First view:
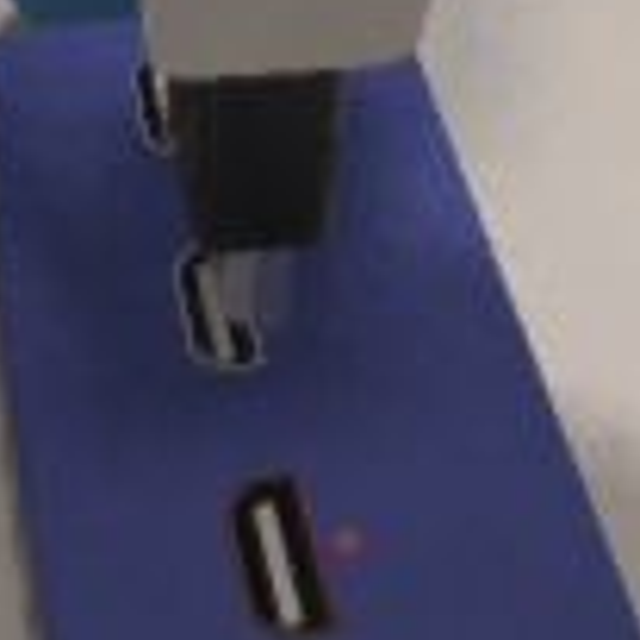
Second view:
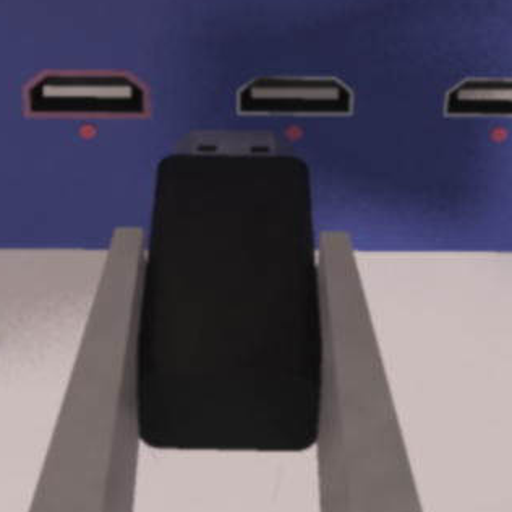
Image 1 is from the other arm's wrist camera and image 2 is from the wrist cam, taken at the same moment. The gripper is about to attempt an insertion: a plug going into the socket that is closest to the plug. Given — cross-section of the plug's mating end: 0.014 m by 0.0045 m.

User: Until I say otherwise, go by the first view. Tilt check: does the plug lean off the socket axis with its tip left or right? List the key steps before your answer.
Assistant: Tip at [238, 266]
10 mm back along its center line: [245, 164]
If it were straight, that would be at [232, 163]
The difference has a component of 12.2 px right
At about 13.76 px/mm, that's 12.2 / 13.76 = 0.9 mm
Its rear end leans asin(0.9 / 10) = 5° that way, so its tip points left
Answer: left
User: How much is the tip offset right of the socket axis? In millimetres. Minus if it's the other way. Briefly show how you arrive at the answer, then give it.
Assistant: Tip at [238, 266], socket at [214, 304]
Gap along the axis ≈ 11.3 mm
Pushed straight in, it lands at [245, 372]
Its miss has a component of 26.0 px right
Scale that way ≈ 12.36 px/mm
Offset = 26.0 / 12.36 = 2.1 mm
Answer: +2.1
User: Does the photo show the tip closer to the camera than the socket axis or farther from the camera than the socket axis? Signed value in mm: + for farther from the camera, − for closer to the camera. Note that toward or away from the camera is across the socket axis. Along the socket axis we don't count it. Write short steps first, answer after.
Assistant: The first view: tip at [238, 266], socket at [214, 304]
The second view: tip at [233, 145], socket at [295, 95]
Let g be the gap along the axis, d the offset away from the first view's camera, and s the offset to the right in the first view
s ≈ 2.1 mm
In the first view it looks 2.7 mm out along the axis: 0.72 g + 0.69 d - 0.01 s = 2.7
In the second view it looks -8.2 mm across the axis (right is positive): 0.96 d - 0.28 s = -8.2
Solving: g = 11.4 mm, d = -7.9 mm
Answer: -7.9
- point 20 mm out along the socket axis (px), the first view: [201, 111]
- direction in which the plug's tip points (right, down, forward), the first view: [-0.16, 0.74, 0.65]
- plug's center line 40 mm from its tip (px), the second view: [229, 383]
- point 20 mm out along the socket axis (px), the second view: [305, 173]
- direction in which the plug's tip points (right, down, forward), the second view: [0.01, -0.51, 0.86]
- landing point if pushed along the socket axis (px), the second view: [232, 103]
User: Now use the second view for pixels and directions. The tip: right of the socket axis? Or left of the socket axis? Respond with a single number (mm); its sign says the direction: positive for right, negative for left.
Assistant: -8.2
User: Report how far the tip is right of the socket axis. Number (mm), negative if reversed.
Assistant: -8.2
